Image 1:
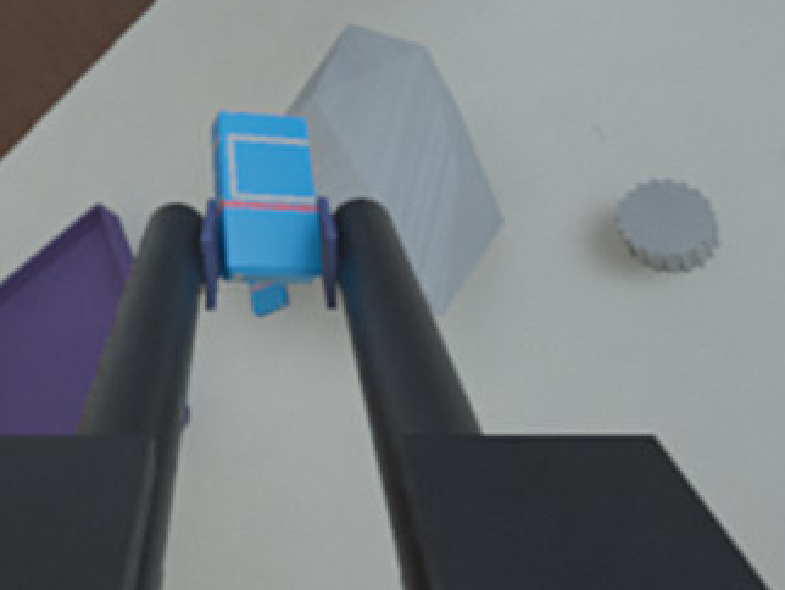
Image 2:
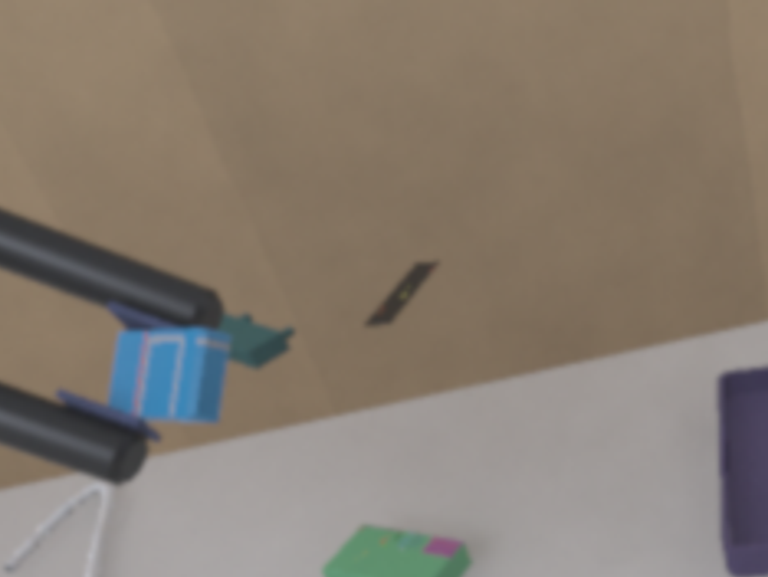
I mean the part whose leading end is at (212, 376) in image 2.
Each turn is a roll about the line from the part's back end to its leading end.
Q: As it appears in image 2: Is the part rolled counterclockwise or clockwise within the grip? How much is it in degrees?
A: Counterclockwise, 18 degrees

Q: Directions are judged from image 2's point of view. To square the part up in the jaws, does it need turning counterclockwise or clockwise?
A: Clockwise

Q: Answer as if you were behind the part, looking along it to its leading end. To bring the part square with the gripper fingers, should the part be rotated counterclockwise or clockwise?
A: Counterclockwise
